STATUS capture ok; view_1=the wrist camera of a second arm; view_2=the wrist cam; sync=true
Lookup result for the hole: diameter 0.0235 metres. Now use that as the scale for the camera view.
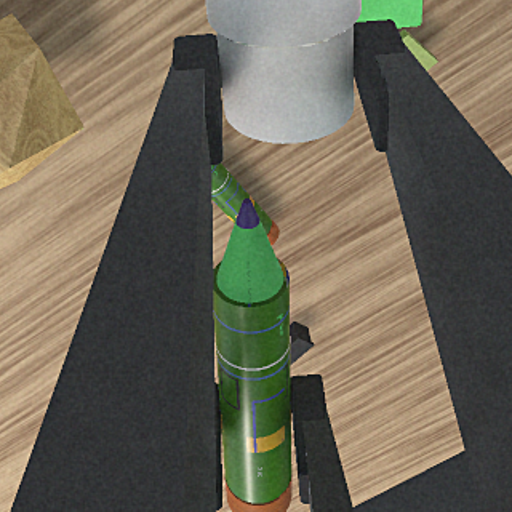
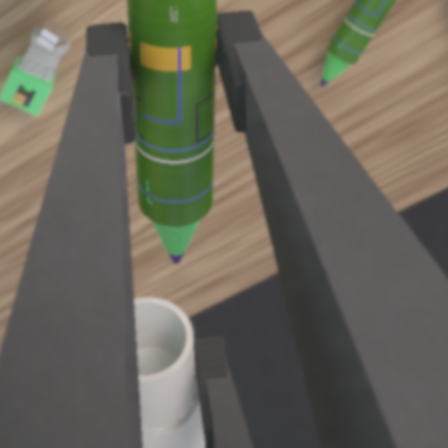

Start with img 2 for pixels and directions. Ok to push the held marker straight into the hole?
No. Swing the held marker's rear end 2° to the left and 2° further from the camera, pivoting on its leading end. Shift the held marker 10.4 mm to the left and 1.8 mm nearer to the camera. Then slide it straight in.

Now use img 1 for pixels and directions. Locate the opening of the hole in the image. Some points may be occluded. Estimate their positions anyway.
[288, 104]

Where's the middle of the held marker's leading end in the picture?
[246, 201]

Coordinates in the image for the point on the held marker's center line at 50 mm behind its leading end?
[253, 359]

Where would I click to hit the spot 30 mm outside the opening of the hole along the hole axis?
[294, 216]

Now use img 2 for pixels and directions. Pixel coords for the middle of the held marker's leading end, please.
[176, 261]

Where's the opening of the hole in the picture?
[144, 337]

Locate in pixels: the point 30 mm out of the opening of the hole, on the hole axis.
[135, 260]

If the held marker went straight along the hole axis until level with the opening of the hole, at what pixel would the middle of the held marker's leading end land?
[181, 327]

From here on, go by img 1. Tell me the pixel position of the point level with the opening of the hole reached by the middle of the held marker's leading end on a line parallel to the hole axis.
[238, 104]

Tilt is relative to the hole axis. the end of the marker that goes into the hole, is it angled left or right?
right

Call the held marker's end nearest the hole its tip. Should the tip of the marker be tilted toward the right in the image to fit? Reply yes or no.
no

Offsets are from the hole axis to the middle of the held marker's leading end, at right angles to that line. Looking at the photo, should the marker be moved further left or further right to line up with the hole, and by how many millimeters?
Further right, 10.5 mm
